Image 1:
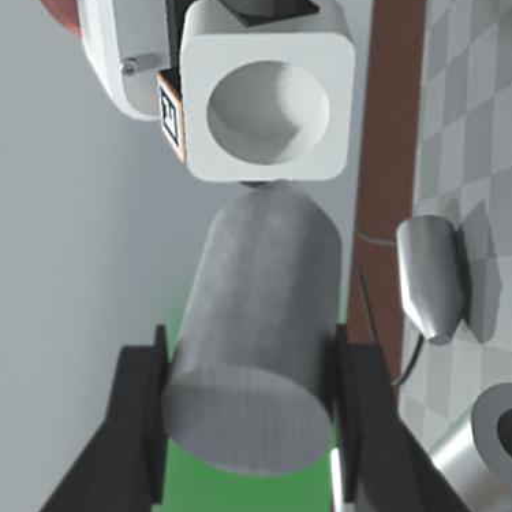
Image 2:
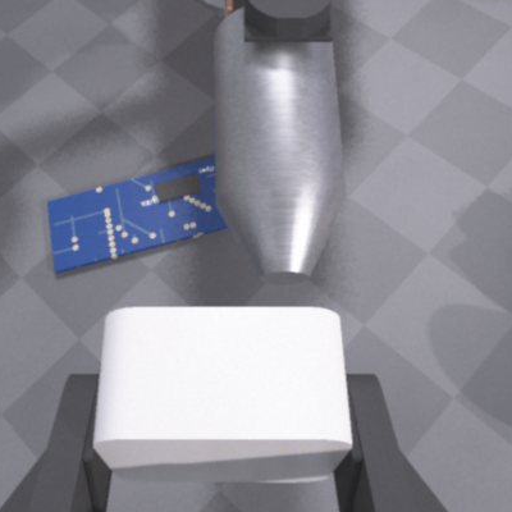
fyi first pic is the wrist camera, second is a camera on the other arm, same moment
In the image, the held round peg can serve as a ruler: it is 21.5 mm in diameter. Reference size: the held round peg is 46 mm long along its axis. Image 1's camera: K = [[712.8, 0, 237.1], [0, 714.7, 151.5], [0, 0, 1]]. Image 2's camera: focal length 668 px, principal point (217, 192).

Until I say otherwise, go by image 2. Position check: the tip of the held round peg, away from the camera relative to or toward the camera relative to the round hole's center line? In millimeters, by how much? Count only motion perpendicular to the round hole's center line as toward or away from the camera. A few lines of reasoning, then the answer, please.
Image 2: tip at (284, 278), round hole at (226, 346)
Image 1: tip at (283, 196), round hole at (267, 115)
Let g be the gap along the axis, d the offset away from image 2's camera, and s the offset to the right in image 2
s ≈ 9.0 mm
In image 2 it looks 10.6 mm out along the axis: 0.95 g - 0.33 d + 0.02 s = 10.6
In image 1 it looks 2.0 mm across the axis (right is positive): 0.99 d - 0.11 s = 2.0
Solving: g = 12.0 mm, d = 3.0 mm
Answer: Away, 3.0 mm
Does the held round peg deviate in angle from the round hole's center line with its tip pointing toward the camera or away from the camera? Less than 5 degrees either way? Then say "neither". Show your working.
Tip at (284, 278)
30 mm back along its center line: (276, 112)
If it were straight, that would be at (276, 127)
The difference has a component of 16.0 px toward the camera
At about 3.47 px/mm, that's 16.0 / 3.47 = 4.6 mm
Its back end leans asin(4.6 / 30) = 9° that way, so its tip points away from the camera
Answer: Away
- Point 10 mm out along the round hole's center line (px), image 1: (269, 146)
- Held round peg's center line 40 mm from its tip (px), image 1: (250, 385)
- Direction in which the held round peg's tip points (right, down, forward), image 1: [0.16, -0.56, 0.82]
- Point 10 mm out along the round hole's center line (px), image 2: (226, 283)
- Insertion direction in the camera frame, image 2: [0.00, 0.85, -0.53]
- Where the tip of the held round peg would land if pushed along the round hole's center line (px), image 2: (288, 352)
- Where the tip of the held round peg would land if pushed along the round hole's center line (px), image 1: (280, 156)
